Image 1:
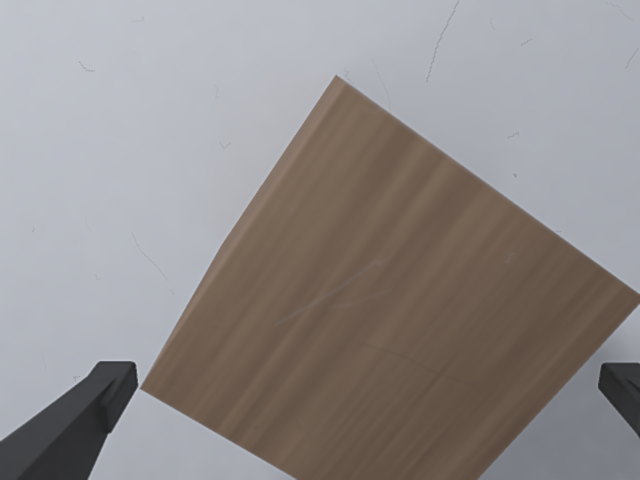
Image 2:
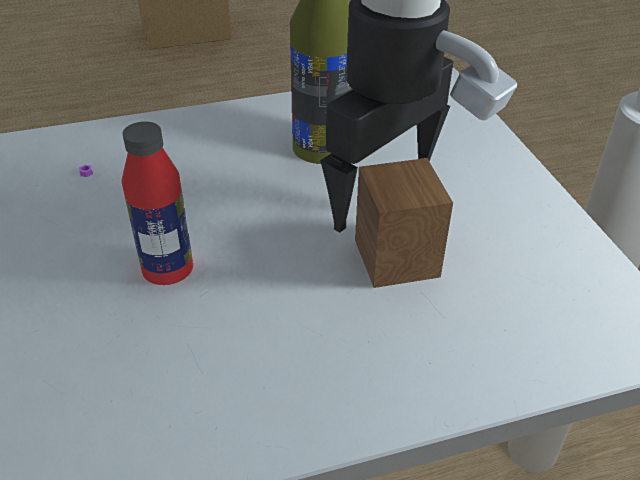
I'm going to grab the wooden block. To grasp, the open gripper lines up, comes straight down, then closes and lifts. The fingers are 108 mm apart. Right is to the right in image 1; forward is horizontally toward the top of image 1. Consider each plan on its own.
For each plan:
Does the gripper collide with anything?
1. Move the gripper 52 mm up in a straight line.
No.
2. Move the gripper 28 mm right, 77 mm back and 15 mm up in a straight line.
No.
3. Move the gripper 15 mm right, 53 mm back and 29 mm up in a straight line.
No.
